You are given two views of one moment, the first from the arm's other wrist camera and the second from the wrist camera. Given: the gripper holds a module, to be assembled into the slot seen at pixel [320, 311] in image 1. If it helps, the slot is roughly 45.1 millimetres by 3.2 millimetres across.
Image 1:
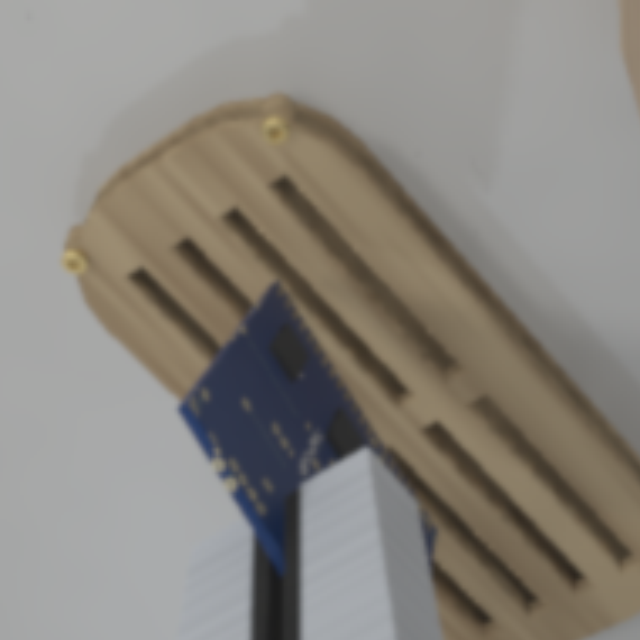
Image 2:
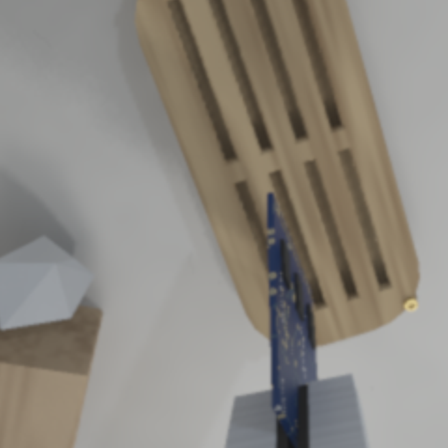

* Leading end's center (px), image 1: [353, 406]
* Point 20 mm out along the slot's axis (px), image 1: [312, 401]
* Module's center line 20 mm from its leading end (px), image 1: [332, 459]
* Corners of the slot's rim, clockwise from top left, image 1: [220, 219], [236, 208], [414, 397], [398, 406]
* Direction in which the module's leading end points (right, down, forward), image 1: [0.18, -0.06, 0.98]
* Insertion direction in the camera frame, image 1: [0.07, -0.44, 0.90]
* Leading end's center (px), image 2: [290, 245]
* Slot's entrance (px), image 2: [298, 242]
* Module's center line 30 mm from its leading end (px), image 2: [296, 355]
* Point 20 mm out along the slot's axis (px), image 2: [305, 283]
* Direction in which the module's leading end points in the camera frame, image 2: [-0.05, -0.69, 0.72]
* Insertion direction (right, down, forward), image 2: [-0.09, -0.35, 0.93]
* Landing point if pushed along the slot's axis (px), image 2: [286, 218]
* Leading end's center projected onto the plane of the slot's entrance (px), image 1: [356, 342]
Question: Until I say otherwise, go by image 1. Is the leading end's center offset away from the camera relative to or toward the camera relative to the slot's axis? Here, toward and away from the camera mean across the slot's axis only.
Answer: Away
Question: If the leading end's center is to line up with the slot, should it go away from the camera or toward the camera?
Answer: Toward
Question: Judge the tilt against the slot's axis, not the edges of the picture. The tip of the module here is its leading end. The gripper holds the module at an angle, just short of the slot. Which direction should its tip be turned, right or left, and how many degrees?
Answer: Left, 8 degrees
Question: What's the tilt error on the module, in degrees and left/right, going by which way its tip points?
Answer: 8° right
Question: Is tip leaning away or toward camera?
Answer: away
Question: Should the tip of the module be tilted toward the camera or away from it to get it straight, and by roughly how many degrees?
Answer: Toward the camera, 22°
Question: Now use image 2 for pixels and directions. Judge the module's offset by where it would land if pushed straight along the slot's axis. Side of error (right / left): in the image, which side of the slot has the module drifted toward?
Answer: Left
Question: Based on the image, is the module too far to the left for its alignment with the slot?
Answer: Yes
